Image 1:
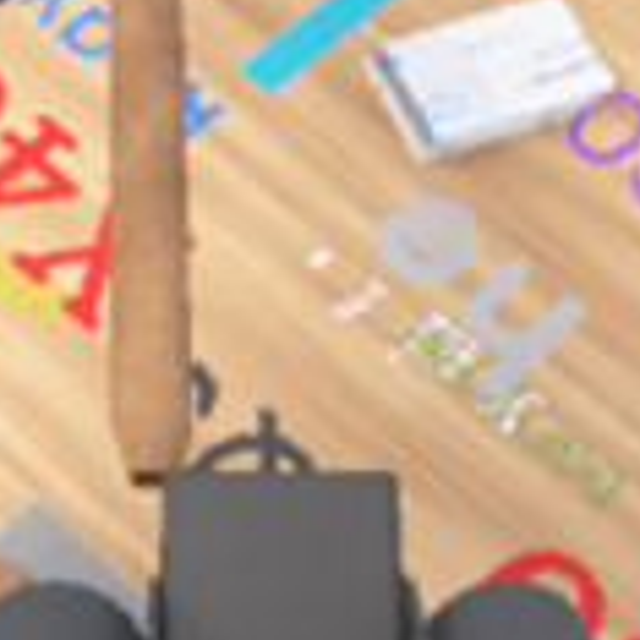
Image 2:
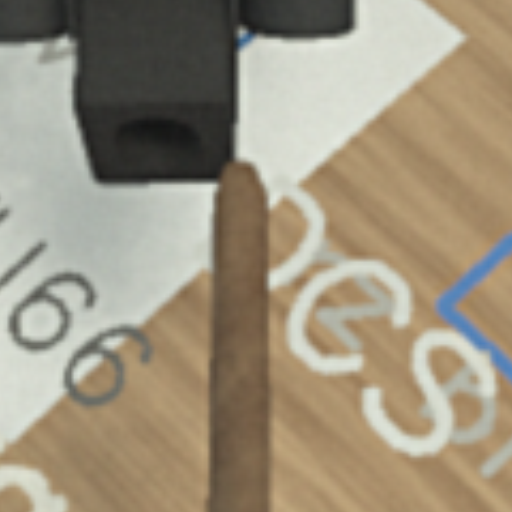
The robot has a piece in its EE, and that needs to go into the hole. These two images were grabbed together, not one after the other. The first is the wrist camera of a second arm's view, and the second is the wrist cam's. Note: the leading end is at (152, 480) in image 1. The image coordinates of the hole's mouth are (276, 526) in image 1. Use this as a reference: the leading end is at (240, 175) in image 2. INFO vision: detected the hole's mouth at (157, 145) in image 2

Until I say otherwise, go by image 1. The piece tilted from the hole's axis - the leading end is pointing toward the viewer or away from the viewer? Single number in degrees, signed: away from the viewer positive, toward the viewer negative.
9.2
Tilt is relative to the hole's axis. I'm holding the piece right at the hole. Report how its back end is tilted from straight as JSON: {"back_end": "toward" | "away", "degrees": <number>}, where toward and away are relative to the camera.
{"back_end": "toward", "degrees": 9.2}
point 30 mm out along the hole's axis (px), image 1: (269, 172)
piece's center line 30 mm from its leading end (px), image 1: (147, 103)
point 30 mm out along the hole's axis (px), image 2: (146, 415)
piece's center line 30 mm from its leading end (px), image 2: (239, 431)
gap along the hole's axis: 3.6 mm
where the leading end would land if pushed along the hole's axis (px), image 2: (240, 145)
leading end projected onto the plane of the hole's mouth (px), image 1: (152, 526)
